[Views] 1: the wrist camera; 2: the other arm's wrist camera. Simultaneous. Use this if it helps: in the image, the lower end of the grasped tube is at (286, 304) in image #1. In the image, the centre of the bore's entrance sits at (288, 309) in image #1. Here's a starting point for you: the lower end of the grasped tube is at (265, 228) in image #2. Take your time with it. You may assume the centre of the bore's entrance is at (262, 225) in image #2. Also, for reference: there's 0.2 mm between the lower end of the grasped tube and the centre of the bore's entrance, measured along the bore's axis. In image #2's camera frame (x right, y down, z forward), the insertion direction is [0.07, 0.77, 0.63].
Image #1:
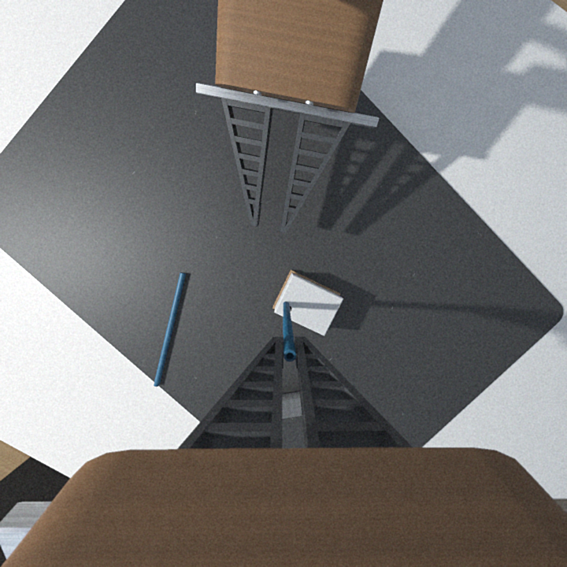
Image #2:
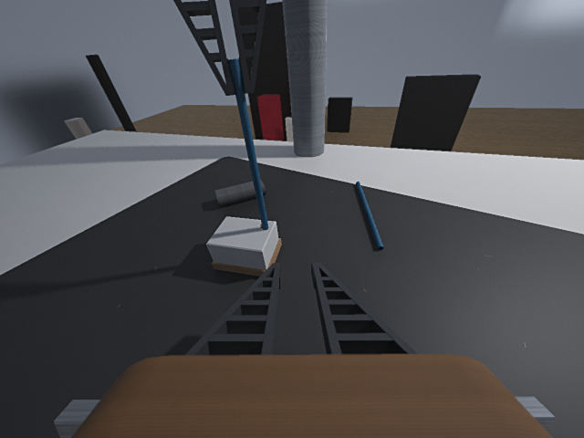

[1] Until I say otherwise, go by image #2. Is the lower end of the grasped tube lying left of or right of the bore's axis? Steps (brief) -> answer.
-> Tip at (265, 228), bore at (262, 225)
Gap along the axis ≈ 0.2 mm
Pushed straight in, it lands at (265, 228)
Its miss has a component of 2.9 px right
Scale that way ≈ 1.02 px/mm
Offset = 2.9 / 1.02 = 2.8 mm
=> right
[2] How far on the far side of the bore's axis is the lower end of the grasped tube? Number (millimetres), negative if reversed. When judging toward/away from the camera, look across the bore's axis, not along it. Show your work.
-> Tip at (265, 228), bore at (262, 225)
Gap along the axis ≈ 0.2 mm
Pushed straight in, it lands at (265, 228)
Its miss has a component of 3.2 px towards the camera
Scale that way ≈ 0.65 px/mm
Offset = 3.2 / 0.65 = 4.9 mm
=> -4.9
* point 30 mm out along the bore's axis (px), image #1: (289, 316)
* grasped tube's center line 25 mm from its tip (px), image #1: (286, 309)
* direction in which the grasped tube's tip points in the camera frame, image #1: [0.00, -0.11, 0.99]
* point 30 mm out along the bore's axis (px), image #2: (257, 200)
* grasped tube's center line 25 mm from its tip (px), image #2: (261, 207)
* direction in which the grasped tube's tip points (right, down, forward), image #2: [0.07, 0.77, 0.63]
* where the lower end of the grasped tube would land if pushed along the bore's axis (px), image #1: (286, 304)
